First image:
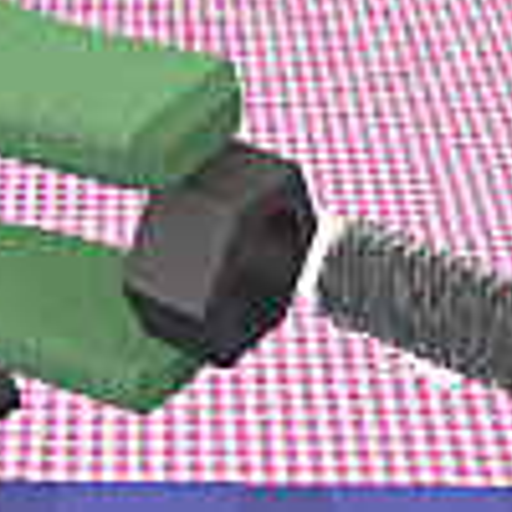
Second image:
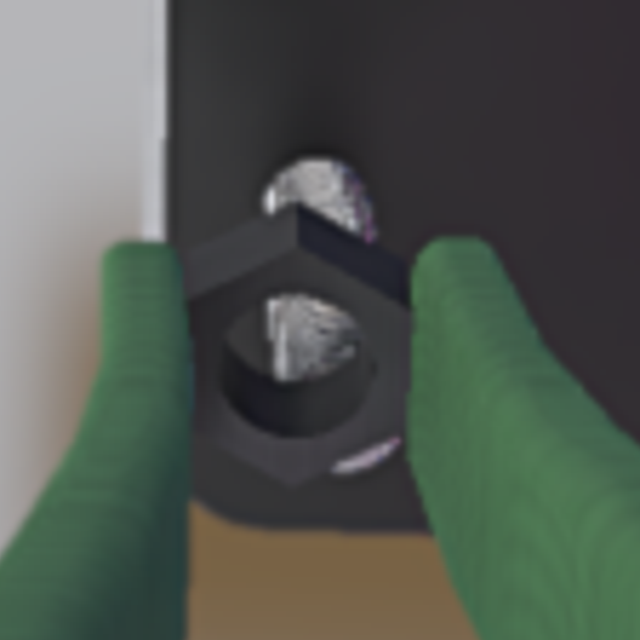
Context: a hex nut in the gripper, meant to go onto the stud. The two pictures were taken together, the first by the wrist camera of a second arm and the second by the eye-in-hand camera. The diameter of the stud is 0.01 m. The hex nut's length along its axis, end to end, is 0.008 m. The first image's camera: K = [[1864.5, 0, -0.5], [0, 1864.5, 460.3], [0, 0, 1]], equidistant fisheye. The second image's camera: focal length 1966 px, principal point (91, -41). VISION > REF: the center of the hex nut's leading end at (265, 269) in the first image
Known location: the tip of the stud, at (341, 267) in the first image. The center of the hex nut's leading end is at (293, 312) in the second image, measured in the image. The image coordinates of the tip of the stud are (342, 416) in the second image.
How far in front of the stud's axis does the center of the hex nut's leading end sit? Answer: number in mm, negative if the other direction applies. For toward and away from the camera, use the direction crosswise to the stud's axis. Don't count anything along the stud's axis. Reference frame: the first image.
10.1
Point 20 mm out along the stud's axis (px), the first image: (152, 195)
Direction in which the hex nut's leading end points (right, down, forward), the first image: [0.78, 0.40, -0.48]
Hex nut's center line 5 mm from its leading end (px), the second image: (294, 344)
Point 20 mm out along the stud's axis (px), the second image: (360, 569)
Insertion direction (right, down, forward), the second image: [0.06, -0.29, 0.96]
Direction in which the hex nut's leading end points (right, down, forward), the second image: [0.09, -0.29, 0.95]
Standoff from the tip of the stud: 2.1 mm
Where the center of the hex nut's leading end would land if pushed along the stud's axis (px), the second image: (292, 299)
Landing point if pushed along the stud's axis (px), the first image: (287, 278)
